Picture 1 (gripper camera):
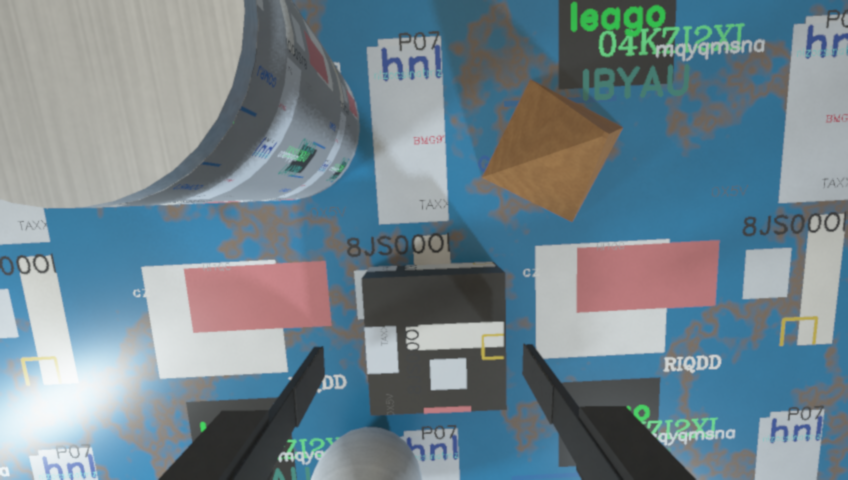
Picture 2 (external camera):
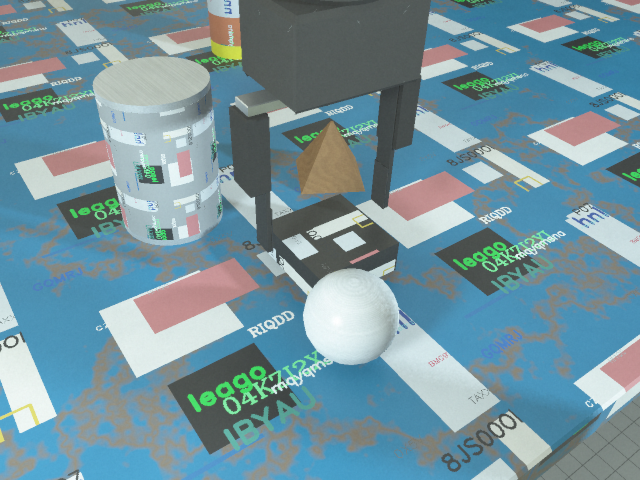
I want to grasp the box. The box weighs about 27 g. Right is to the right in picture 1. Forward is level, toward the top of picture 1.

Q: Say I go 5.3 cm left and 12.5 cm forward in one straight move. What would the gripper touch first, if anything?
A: The can
